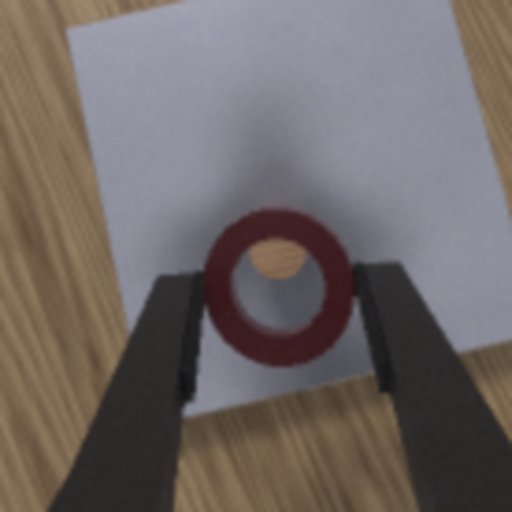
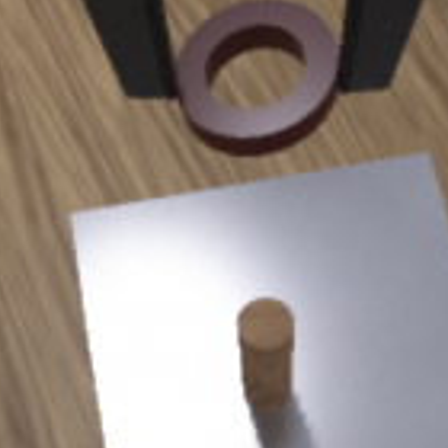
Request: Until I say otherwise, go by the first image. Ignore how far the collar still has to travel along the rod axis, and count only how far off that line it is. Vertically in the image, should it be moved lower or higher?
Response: Lower
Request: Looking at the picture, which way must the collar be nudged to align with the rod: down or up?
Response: Down
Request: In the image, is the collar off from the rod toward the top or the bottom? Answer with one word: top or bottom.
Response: top
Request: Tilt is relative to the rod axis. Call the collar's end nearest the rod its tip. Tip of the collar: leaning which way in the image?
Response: Right
